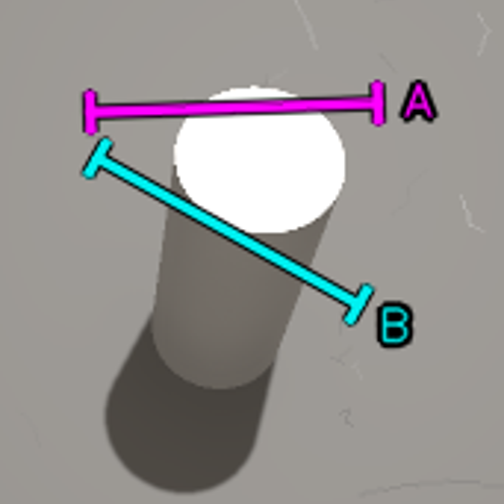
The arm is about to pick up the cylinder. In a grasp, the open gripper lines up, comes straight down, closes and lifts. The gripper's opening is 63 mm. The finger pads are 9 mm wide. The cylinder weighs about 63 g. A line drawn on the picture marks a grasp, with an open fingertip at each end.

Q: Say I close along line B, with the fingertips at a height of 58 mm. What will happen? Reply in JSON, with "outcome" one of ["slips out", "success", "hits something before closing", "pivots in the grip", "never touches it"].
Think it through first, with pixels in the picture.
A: Open fingertips: (97, 158) and (358, 304)
Way in: clear.
The fingers overlap it by 26 mm from their tips.
Width at the pads: 32 mm
Once gripped, the pads press on it head-on.
Weight: about 63 g
Center of mass: (235, 254), 4 mm horizontally from the middle of where it's gripped
The pads can hold that.
Answer: {"outcome": "success"}
